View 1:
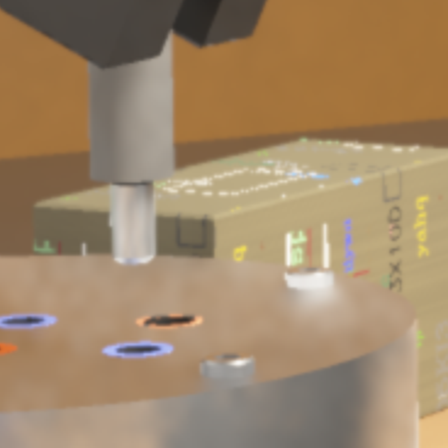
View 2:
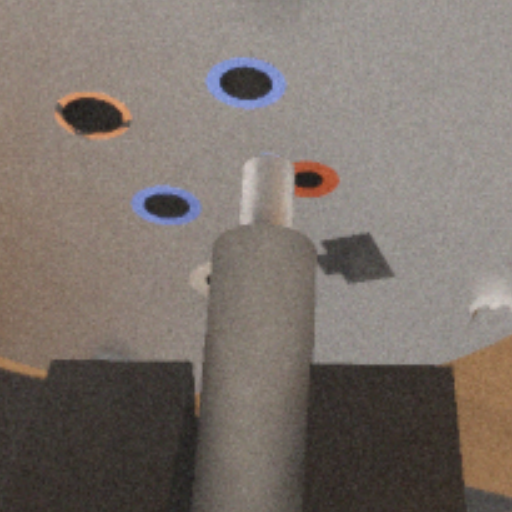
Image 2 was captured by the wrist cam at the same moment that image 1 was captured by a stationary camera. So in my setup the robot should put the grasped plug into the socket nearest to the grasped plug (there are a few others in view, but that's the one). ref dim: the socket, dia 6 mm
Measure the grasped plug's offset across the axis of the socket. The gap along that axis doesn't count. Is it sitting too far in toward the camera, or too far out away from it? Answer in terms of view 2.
Too far in toward the camera
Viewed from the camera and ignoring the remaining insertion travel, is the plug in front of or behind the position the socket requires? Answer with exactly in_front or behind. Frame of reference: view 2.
in_front
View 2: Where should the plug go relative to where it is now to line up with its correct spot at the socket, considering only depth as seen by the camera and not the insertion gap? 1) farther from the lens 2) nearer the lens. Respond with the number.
1
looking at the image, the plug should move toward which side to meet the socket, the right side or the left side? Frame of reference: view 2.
the left side
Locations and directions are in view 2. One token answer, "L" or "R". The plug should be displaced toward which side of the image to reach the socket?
L
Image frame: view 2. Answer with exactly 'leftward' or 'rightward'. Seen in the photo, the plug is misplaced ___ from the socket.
rightward
